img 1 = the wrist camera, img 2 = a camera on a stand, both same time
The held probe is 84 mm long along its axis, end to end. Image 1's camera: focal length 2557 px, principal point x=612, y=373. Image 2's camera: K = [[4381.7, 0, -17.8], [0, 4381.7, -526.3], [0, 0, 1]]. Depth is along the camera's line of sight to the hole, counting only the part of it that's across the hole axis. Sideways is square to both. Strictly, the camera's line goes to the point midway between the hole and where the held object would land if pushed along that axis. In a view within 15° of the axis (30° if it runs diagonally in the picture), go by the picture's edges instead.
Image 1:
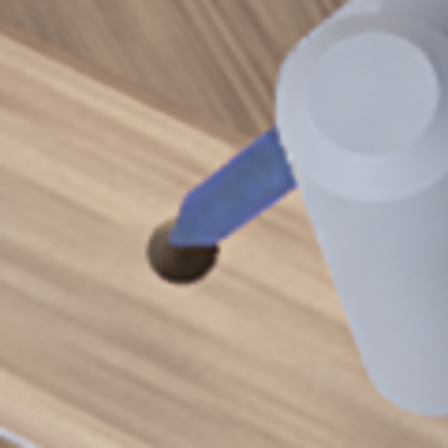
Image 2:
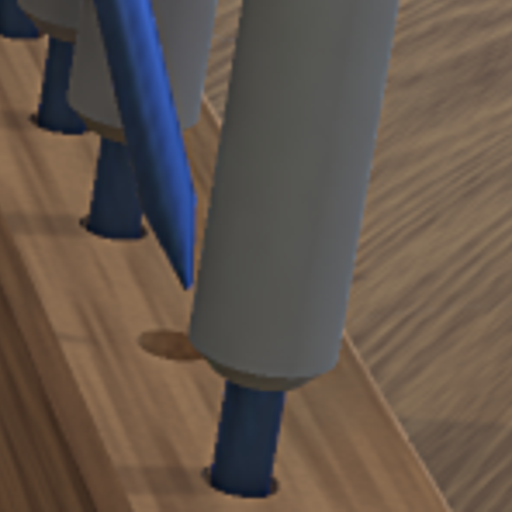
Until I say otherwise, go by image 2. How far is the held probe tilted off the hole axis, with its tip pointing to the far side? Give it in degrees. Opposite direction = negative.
-23

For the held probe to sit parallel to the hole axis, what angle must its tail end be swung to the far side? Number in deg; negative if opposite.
-23

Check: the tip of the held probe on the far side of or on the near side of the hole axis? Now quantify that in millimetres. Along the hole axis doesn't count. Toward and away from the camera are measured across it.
far side, 0.5 mm

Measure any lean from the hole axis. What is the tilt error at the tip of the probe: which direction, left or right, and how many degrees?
Right, 23°

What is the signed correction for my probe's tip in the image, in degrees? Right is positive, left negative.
-23°
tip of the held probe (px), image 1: x=172, y=240
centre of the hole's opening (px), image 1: x=182, y=250
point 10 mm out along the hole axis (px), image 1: x=161, y=211
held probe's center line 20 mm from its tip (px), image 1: x=281, y=160
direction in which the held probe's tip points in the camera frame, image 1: [-0.53, 0.25, 0.81]
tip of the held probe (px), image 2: x=188, y=289
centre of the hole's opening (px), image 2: x=172, y=345
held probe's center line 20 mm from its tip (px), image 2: x=131, y=41
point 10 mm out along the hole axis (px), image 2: x=192, y=228
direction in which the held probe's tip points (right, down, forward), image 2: [0.22, 0.95, -0.21]
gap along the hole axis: 4.7 mm
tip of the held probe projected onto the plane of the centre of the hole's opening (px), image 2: x=179, y=344
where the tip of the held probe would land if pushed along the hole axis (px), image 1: x=182, y=258
